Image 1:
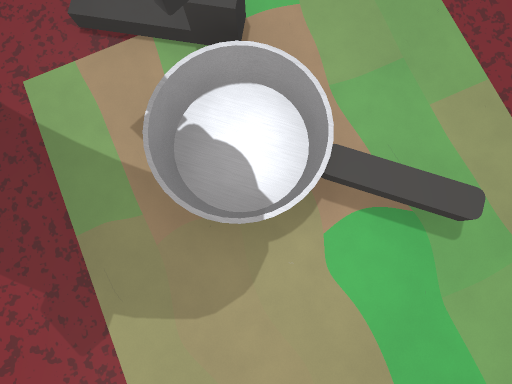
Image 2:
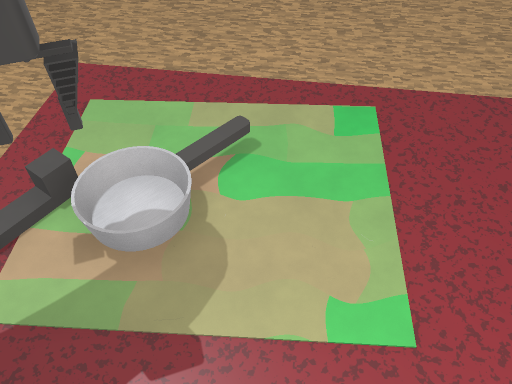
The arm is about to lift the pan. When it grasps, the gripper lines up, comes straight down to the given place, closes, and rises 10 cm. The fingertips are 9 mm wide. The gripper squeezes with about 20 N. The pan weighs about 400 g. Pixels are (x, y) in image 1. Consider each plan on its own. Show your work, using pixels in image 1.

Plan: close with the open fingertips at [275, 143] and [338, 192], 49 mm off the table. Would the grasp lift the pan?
Way in: clear.
Between the pads: nothing. They close 7 mm short of it.
Answer: No.

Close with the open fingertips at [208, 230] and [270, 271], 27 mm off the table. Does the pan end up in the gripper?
Way in: a finger hits the pan at [197, 214].
Answer: No
